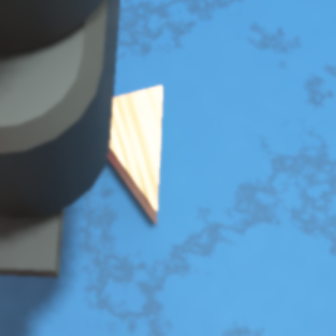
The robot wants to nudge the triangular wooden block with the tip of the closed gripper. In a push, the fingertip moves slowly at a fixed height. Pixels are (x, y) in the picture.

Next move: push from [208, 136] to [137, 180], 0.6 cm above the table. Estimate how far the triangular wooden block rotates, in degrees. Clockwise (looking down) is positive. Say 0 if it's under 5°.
28
